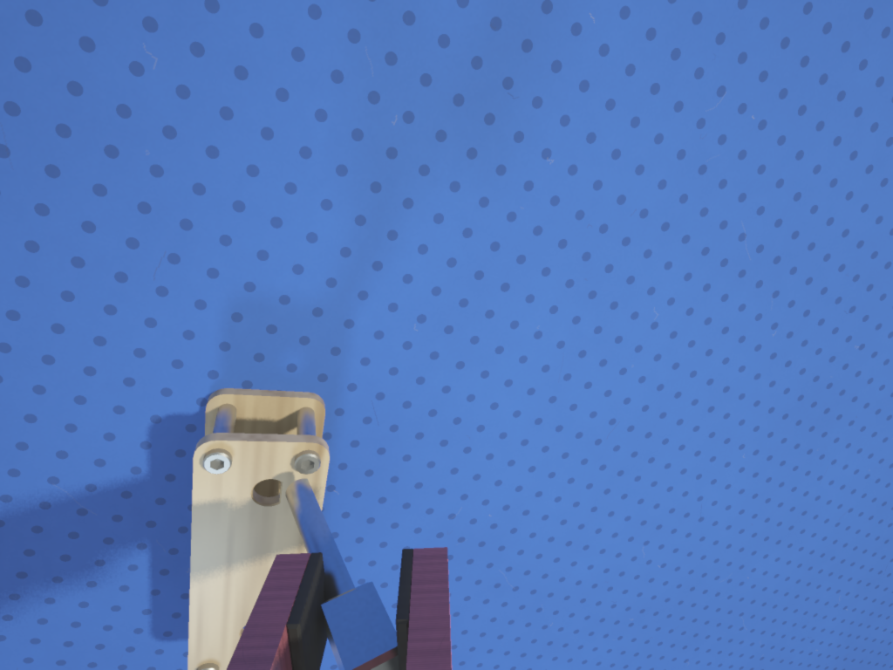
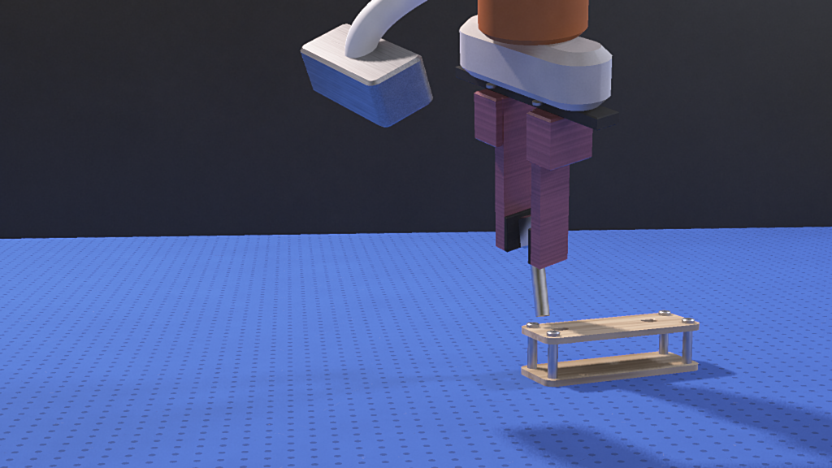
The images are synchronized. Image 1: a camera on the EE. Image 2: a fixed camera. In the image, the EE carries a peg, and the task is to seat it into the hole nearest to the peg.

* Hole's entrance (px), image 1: (269, 492)
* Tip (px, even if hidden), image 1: (300, 489)
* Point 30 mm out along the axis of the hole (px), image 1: (264, 590)
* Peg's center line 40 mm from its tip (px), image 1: (356, 625)
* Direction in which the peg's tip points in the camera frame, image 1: [-0.48, -0.45, 0.75]
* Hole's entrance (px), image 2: (559, 328)
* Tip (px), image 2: (542, 316)
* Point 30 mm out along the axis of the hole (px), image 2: (560, 269)
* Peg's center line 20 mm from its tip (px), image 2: (538, 277)
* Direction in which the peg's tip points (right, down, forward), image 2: [0.09, 0.99, -0.10]
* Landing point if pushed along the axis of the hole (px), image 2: (542, 326)
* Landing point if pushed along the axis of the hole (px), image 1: (299, 475)
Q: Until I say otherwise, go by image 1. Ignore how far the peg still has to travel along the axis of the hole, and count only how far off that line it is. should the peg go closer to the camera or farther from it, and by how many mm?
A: farther from the camera, 5.2 mm
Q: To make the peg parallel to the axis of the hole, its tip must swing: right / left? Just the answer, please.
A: Right
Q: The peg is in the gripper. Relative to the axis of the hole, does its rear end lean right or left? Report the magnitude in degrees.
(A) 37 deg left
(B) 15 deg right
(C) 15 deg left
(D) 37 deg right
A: B
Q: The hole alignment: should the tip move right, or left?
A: Left
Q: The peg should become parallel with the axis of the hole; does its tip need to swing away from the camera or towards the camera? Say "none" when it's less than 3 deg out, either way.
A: none
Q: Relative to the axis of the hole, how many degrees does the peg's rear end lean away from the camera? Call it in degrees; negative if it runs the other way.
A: 1
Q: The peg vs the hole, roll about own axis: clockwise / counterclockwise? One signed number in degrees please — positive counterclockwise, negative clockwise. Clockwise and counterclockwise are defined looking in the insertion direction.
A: 14
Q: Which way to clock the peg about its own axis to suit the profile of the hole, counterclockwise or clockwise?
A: Clockwise
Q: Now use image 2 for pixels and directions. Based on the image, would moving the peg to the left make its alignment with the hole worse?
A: Yes
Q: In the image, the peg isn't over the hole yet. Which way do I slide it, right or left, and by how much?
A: Right, 8.3 mm
